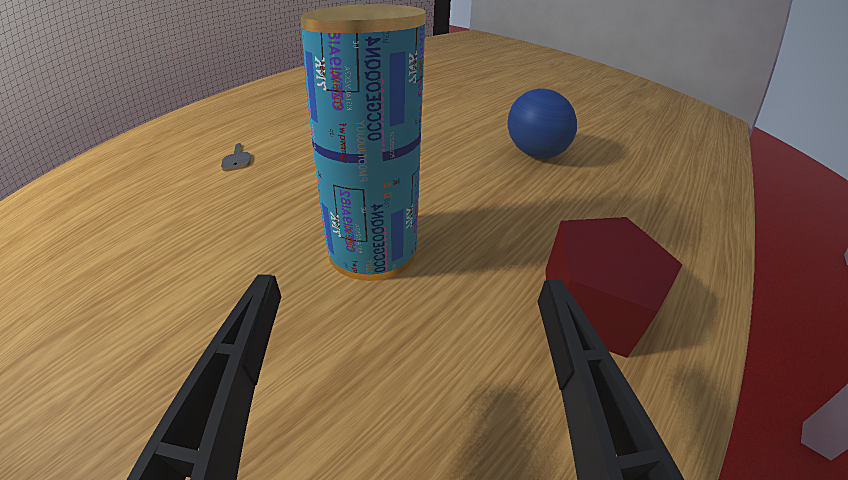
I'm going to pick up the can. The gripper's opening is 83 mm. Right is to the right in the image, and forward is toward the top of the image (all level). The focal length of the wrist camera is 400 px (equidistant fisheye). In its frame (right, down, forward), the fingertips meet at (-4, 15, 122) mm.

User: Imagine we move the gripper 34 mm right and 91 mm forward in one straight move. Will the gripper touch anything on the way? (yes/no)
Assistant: yes
